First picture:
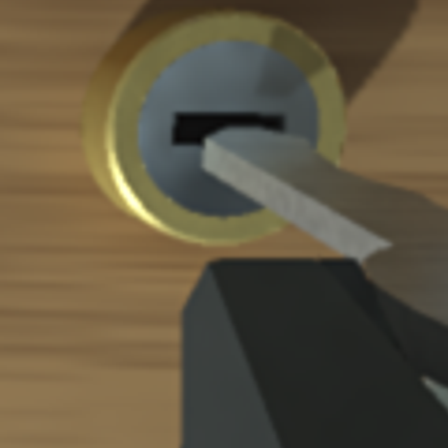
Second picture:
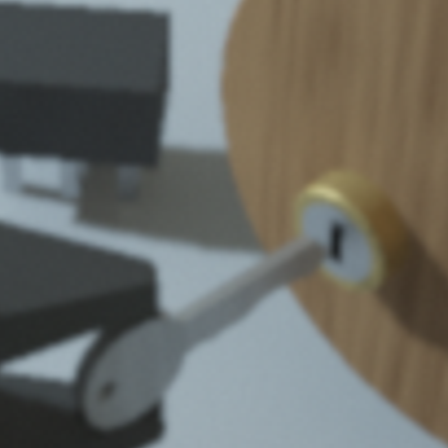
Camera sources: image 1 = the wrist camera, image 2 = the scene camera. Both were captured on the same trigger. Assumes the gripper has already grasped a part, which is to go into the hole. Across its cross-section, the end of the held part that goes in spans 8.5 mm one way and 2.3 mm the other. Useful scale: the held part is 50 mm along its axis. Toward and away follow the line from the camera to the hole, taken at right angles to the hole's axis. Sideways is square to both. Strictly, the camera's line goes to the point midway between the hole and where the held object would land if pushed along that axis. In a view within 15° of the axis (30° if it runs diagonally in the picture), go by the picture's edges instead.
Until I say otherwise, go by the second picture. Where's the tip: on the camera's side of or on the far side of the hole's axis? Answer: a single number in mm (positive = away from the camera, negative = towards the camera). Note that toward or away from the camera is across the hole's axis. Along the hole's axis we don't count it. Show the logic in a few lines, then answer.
The second picture: tip at (322, 247), hole at (336, 242)
The first picture: tip at (241, 143), hole at (228, 129)
Let g be the gap along the axis, d the offset away from the second picture's camera, and s the offset downward in the second picture
s ≈ -0.6 mm
In the second picture it looks 2.3 mm out along the axis: 0.82 g + 0.57 d = 2.3
In the first picture it looks 1.2 mm out along the axis: 0.4 g + 0.88 d + 0.26 s = 1.2
Solving: g = 2.5 mm, d = 0.4 mm
Final answer: +0.4
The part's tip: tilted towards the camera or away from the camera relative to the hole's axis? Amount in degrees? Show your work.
If it were straight, the part would be seen about 56° from end-on
It's seen about 61° from end-on
Its tail end leans 61 - 56 = 5° away from the camera, so its tip points towards the camera
Final answer: towards, 5 degrees
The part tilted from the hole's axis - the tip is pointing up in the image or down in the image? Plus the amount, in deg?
down, 5 degrees
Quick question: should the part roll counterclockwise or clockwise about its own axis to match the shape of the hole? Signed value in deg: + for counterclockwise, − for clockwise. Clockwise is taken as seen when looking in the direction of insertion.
-1
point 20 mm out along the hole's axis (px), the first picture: (353, 165)
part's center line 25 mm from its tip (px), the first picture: (420, 241)
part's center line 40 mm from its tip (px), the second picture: (128, 367)
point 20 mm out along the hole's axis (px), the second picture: (253, 305)
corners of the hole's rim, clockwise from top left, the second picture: (331, 217), (345, 226), (341, 265), (328, 257)
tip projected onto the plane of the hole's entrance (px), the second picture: (332, 239)
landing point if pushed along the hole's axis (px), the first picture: (227, 139)
